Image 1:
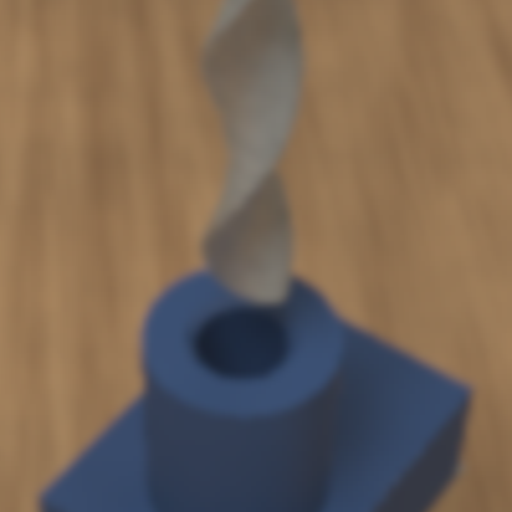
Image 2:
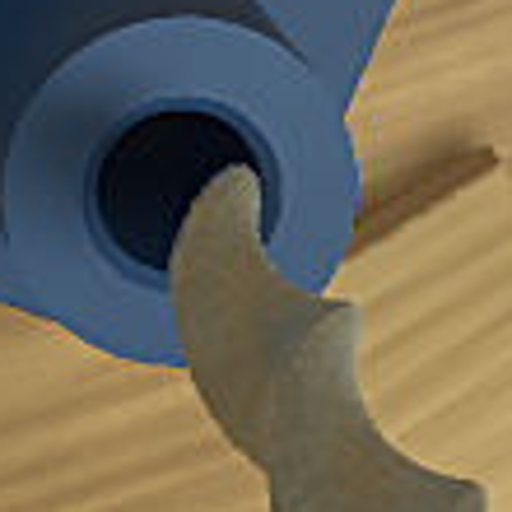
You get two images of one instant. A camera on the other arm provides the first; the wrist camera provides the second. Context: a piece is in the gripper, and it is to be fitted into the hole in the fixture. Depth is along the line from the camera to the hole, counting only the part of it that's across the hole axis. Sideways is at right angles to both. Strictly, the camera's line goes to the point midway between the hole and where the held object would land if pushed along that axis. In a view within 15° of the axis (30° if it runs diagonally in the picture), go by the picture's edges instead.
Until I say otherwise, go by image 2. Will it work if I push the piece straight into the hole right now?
Yes. It's lined up and straight, so slide it straight in.
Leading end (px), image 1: (245, 279)
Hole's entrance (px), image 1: (242, 336)
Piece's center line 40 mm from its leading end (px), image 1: (252, 49)
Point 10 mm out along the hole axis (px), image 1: (243, 288)
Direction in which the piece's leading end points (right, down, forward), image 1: [0.00, 0.75, 0.67]
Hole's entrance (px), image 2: (183, 196)
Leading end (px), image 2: (214, 241)
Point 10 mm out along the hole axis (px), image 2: (207, 237)
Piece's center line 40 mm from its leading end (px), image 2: (333, 442)
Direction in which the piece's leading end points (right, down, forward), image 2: [-0.28, -0.48, 0.83]
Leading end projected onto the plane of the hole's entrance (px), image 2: (184, 192)
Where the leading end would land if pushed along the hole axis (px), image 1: (244, 337)
